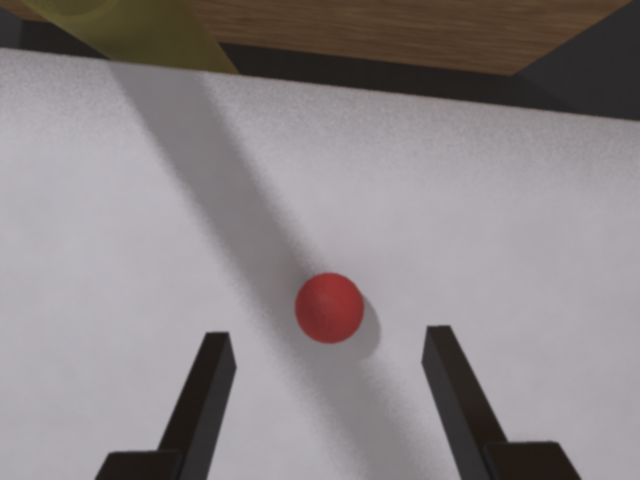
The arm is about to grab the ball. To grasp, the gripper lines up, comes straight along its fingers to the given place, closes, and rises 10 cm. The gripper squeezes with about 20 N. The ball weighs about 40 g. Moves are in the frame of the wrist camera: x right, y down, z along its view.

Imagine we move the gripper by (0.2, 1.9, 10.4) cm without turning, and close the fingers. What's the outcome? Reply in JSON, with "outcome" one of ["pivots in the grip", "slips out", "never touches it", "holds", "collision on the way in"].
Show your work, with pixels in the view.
Open fingertips: (273, 326) and (380, 323)
Their height above the table: 2.2 cm
Way in: clear.
The fingers overlap it by 2.2 cm from their tips.
Width at the pads: 4.8 cm
Once gripped, the pads press on it about 15° from head-on.
Weight: about 40 g
Center of mass: (329, 307)
The pads can hold that.
Answer: {"outcome": "holds"}
